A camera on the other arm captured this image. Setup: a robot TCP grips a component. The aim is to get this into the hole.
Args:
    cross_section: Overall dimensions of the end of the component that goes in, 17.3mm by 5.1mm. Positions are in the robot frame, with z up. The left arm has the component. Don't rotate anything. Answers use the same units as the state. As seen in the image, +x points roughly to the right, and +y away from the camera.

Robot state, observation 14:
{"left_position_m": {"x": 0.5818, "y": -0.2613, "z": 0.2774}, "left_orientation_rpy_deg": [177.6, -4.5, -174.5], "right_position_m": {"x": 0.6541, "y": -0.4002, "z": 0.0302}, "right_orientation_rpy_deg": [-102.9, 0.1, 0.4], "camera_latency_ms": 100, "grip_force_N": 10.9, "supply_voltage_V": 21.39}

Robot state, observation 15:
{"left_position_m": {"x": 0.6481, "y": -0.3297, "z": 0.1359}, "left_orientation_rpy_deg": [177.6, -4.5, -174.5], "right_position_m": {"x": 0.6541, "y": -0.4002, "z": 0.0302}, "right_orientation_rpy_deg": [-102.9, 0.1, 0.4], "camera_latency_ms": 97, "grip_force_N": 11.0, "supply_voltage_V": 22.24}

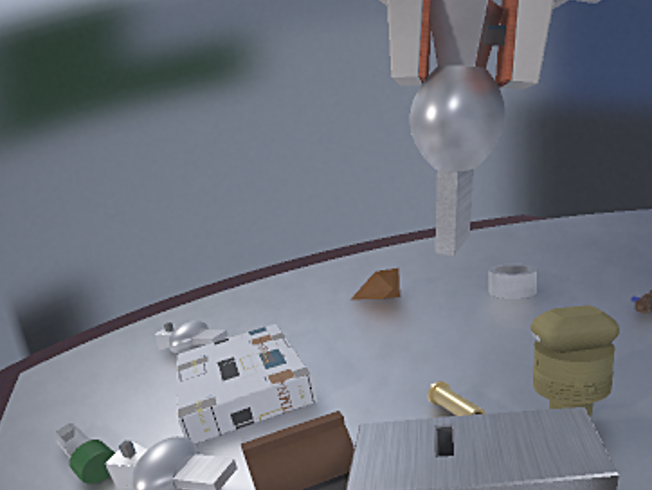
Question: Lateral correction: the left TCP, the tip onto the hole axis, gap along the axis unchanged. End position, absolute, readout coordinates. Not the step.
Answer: {"x": 0.6417, "y": -0.3306, "z": 0.1359}
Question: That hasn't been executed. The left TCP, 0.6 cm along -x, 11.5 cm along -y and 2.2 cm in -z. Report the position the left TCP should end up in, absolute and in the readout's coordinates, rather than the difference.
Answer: {"x": 0.6421, "y": -0.4447, "z": 0.1139}
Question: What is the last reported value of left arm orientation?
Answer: [177.6, -4.5, -174.5]
